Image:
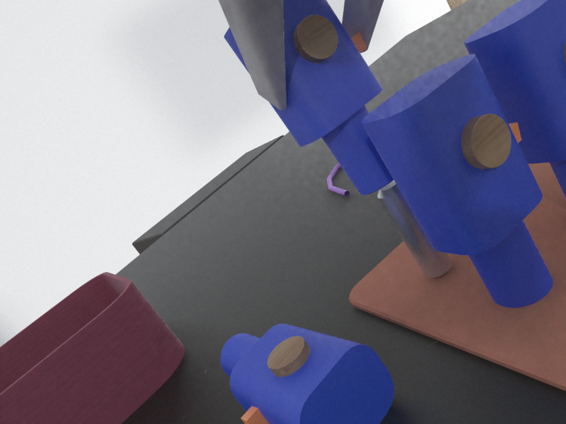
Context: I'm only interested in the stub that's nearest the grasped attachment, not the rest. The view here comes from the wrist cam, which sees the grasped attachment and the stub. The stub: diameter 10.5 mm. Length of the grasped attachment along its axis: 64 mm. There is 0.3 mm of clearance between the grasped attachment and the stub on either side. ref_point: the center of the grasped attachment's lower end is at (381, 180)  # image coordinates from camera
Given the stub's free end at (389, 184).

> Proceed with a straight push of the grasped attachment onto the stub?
Not yet. Tilt the grasped attachment's tail end 3° right and 3° closer to the camera, pivoting on its lower end. Move the grasped attachment 1.3 mm right and 0.6 mm farther from the camera. Then slide it straight on.
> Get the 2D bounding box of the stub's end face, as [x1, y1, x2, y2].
[379, 178, 398, 190]
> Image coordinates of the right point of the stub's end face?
(398, 179)
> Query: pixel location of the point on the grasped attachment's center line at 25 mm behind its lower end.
(339, 116)
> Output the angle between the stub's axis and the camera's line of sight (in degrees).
71
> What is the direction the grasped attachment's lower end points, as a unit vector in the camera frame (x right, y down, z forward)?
[0.58, 0.79, 0.19]
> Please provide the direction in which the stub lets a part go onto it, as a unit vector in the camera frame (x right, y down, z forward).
[0.54, 0.81, 0.25]
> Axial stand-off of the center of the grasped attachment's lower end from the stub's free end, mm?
2.7 mm
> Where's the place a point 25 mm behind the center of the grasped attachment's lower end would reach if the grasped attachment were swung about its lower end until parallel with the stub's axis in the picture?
(343, 114)
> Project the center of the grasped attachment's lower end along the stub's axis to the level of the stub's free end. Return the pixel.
(385, 187)
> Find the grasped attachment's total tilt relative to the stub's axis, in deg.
4
